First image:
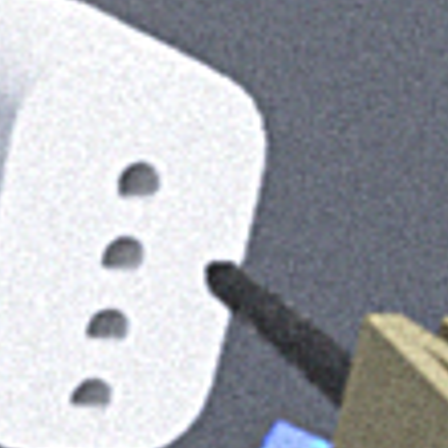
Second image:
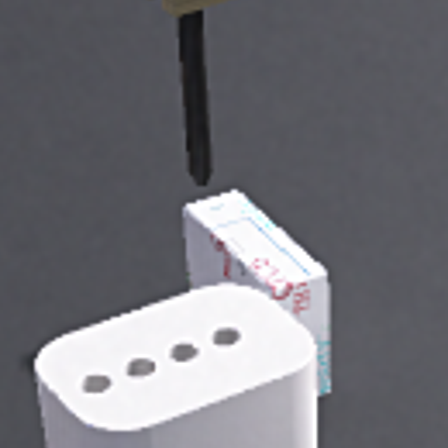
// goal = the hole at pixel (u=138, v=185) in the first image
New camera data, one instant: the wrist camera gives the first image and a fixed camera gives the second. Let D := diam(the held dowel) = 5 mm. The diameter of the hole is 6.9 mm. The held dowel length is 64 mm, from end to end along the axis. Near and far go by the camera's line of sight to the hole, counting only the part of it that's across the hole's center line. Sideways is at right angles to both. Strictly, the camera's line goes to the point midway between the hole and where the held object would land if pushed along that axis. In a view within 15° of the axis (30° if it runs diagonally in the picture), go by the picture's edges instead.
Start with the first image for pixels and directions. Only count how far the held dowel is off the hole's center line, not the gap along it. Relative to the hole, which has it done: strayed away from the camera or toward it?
toward
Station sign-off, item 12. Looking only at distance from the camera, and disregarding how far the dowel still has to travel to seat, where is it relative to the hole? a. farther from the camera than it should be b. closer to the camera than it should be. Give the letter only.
b
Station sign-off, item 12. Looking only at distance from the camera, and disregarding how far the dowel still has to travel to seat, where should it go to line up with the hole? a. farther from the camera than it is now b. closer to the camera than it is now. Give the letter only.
a
